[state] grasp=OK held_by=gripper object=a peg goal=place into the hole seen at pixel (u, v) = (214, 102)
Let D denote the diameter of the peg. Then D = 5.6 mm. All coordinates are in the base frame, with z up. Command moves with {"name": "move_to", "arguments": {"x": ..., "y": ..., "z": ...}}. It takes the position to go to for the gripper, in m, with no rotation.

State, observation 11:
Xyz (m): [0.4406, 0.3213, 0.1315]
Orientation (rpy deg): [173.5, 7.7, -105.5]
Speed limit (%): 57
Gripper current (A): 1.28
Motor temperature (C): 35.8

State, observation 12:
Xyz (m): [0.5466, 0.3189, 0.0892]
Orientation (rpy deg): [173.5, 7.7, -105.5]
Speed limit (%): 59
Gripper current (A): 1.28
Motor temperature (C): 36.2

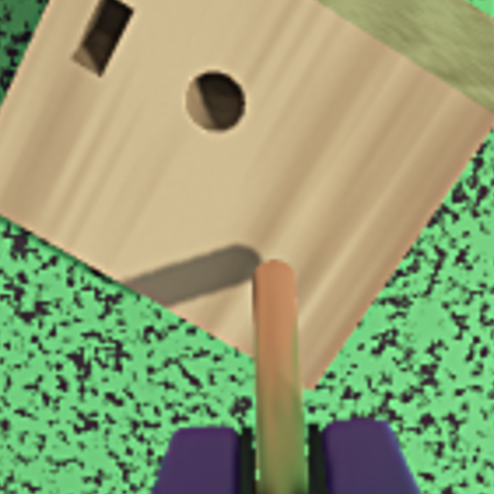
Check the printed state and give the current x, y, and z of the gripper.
[0.5466, 0.3189, 0.0892]
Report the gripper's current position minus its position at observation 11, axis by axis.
[0.1060, -0.0024, -0.0423]
